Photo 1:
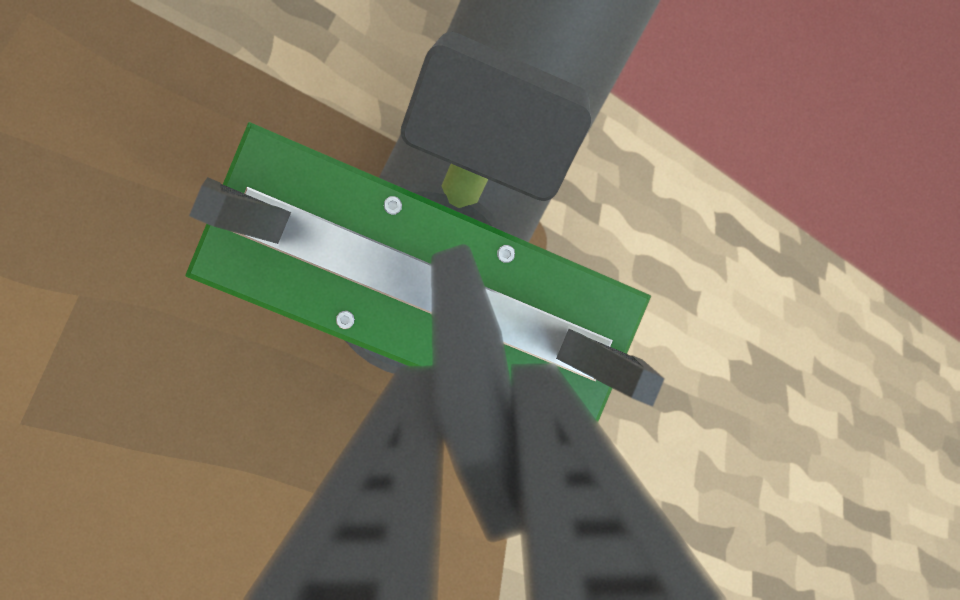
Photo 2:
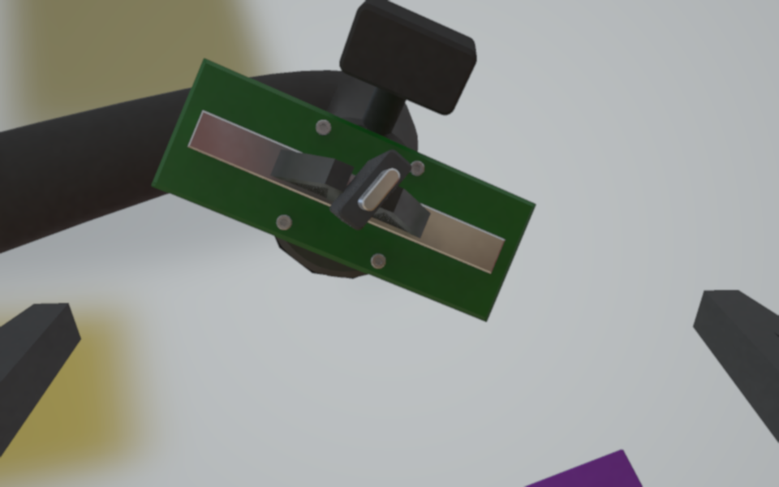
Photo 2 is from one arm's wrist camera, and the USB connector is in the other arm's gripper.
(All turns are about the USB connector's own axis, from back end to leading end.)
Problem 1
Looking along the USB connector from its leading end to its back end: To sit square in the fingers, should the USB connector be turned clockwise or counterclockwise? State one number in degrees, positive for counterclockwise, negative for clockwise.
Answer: 18
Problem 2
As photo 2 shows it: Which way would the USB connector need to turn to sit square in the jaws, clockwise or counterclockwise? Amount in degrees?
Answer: counterclockwise, 18 deg
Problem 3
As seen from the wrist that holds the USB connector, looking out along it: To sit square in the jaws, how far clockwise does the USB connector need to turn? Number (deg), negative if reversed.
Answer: 18
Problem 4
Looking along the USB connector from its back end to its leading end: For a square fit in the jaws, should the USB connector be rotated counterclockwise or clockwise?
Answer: clockwise
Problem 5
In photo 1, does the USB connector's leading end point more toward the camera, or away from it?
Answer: away
